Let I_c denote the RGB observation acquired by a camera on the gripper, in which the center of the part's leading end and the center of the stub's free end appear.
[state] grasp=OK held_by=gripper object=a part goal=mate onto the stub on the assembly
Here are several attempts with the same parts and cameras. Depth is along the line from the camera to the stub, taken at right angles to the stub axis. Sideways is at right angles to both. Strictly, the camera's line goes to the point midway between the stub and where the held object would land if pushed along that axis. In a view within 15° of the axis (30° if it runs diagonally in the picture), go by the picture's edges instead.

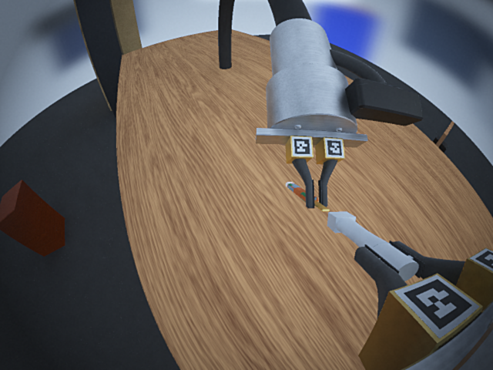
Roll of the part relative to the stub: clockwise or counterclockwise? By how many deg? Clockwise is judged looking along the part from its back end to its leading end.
0°
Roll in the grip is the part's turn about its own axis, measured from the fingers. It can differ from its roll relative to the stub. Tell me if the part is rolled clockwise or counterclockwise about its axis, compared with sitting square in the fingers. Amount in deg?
0°
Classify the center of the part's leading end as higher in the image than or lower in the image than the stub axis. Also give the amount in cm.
0.0 cm

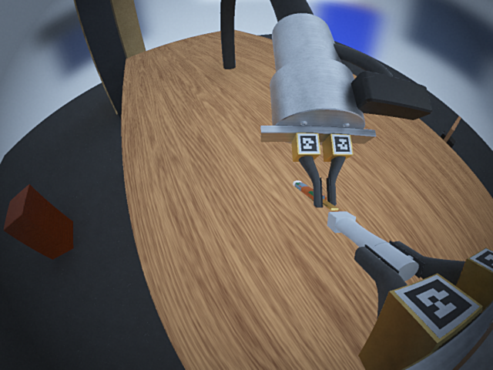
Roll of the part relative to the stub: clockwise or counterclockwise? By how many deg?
clockwise, 1°
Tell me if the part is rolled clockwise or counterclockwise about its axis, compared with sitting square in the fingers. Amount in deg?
0°
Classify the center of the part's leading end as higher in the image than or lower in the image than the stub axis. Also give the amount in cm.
lower, 0.2 cm

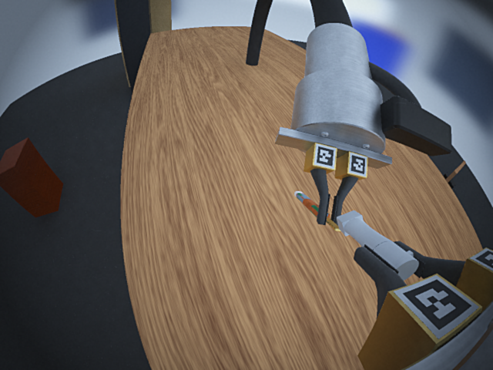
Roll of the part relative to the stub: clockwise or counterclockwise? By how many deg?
counterclockwise, 31°
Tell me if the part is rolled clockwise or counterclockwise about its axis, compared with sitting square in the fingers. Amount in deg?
counterclockwise, 20°

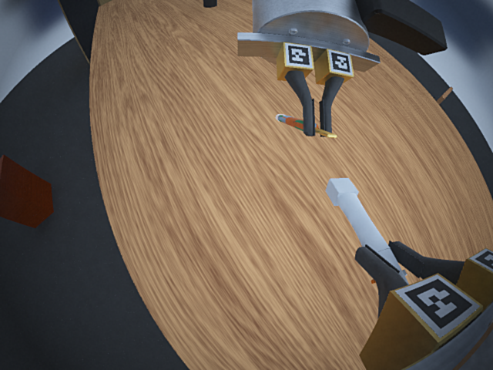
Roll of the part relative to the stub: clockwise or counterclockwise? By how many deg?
0°
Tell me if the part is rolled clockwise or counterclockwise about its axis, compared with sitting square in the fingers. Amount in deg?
clockwise, 2°
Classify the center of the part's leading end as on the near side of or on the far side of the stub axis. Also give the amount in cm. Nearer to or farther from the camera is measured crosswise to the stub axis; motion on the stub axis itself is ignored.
far side, 1.7 cm

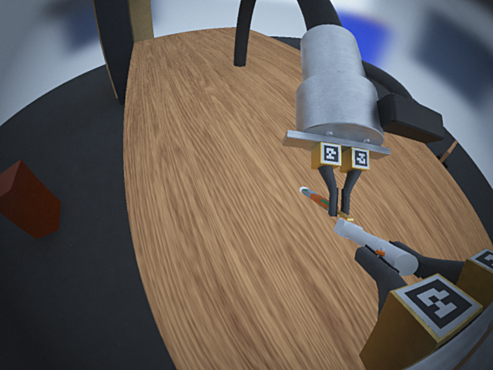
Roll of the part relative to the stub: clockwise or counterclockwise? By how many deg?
clockwise, 16°
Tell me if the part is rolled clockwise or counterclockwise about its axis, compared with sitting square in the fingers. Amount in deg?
clockwise, 22°
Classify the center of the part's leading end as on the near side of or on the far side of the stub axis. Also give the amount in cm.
near side, 1.0 cm

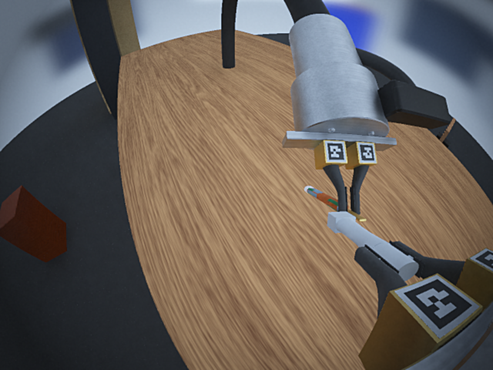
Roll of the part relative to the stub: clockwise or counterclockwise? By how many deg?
clockwise, 1°
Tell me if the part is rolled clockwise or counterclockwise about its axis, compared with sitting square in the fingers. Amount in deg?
0°
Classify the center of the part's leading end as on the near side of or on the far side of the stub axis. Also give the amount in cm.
near side, 2.0 cm

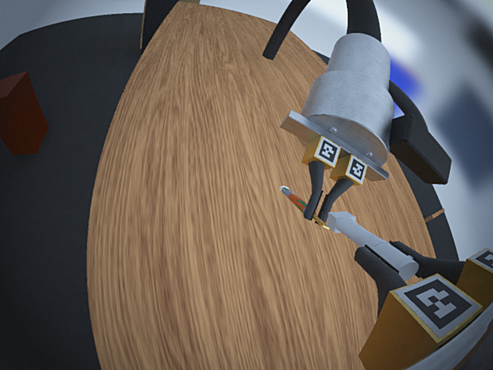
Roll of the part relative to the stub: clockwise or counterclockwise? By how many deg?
counterclockwise, 26°
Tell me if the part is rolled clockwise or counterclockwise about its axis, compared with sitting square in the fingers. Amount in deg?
0°
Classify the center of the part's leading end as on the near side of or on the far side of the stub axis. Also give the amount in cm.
far side, 0.2 cm

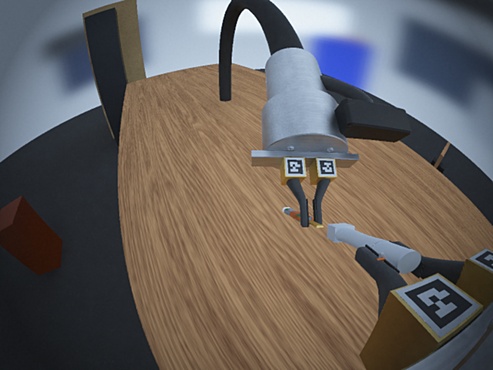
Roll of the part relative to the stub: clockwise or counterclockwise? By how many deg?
0°
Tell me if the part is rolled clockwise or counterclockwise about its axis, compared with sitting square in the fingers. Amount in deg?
0°
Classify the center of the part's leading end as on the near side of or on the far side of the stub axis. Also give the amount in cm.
far side, 0.3 cm
